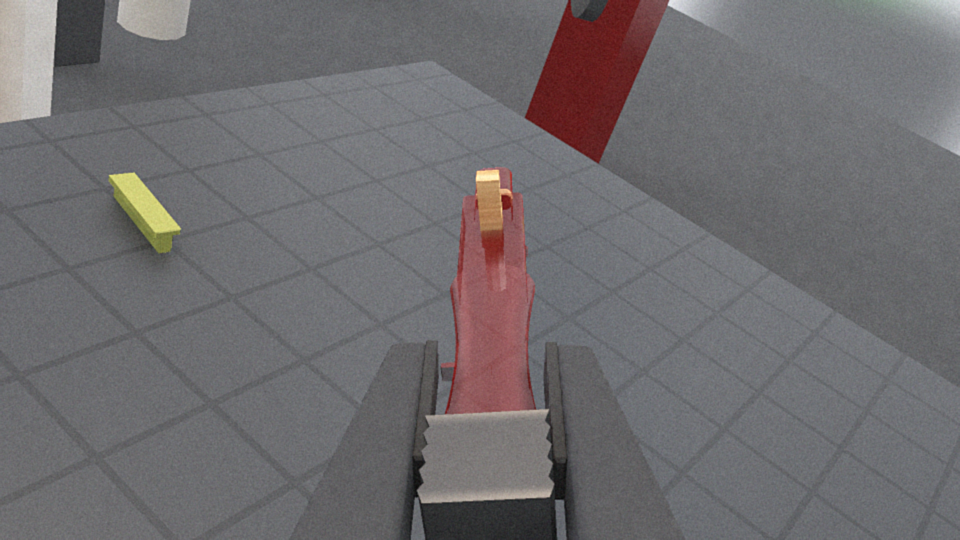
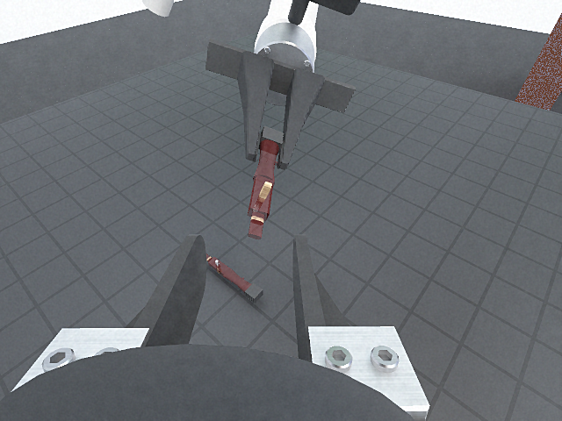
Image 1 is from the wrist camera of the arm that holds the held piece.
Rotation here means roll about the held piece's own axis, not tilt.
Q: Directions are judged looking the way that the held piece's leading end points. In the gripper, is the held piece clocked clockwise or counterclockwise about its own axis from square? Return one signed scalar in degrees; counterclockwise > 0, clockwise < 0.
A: 5
